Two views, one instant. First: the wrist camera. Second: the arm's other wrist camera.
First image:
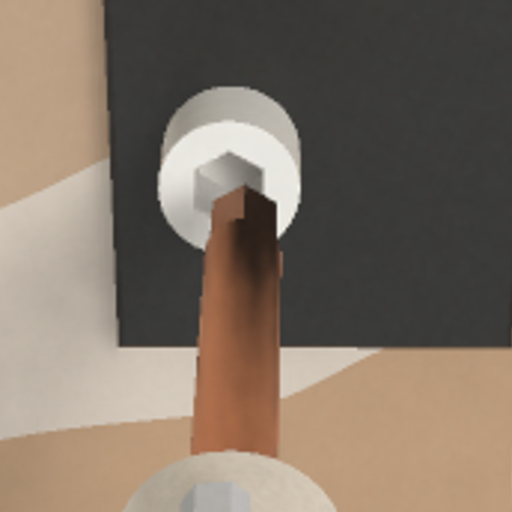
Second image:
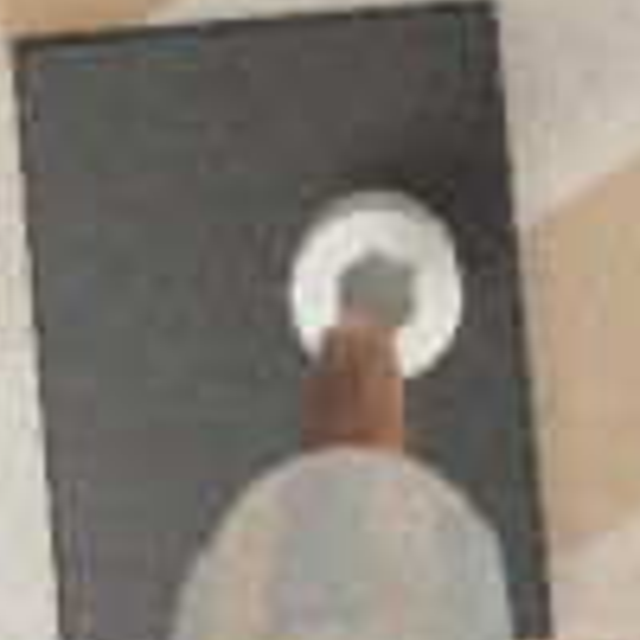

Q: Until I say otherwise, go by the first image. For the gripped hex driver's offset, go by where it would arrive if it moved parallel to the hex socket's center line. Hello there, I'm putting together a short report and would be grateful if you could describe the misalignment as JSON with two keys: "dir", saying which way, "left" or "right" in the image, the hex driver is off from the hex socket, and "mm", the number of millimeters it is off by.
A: {"dir": "right", "mm": 2.0}

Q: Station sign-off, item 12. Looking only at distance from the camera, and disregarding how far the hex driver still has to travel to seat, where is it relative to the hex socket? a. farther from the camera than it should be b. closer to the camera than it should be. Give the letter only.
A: b

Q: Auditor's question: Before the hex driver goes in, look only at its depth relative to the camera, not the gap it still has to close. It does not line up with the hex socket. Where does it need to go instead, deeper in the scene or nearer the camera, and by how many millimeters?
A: Deeper in the scene, 2.4 mm

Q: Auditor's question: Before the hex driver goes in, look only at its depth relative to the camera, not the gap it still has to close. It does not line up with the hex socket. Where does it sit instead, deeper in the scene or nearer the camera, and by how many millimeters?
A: Nearer the camera, 2.4 mm
